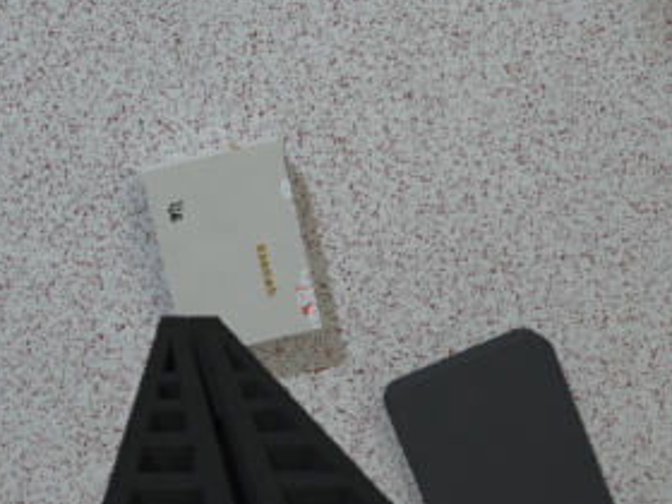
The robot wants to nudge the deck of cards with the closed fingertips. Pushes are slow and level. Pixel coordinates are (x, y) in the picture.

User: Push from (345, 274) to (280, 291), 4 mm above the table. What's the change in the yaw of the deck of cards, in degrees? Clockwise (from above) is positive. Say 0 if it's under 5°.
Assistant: 17
